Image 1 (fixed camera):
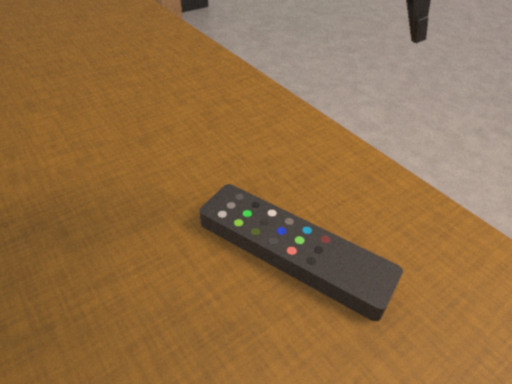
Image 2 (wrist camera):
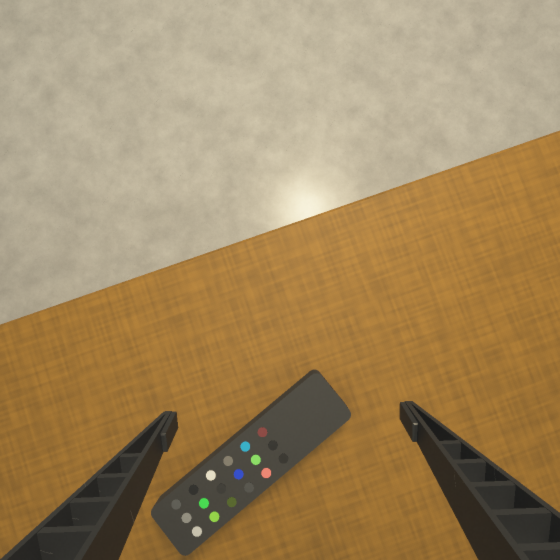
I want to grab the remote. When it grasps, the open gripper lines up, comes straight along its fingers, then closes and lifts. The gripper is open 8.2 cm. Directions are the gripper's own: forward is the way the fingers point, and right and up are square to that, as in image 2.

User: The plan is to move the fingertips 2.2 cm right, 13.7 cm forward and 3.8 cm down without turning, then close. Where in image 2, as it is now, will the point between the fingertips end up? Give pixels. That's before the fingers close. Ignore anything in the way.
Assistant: [315, 359]

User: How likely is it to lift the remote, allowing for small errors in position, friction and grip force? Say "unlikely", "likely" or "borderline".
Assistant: unlikely

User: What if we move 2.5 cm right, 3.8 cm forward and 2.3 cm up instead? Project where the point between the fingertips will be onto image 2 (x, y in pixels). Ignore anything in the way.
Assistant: [338, 321]

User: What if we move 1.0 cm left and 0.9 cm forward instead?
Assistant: [261, 403]

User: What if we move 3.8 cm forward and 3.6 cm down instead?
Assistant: [289, 438]

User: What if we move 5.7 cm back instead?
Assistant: [294, 552]
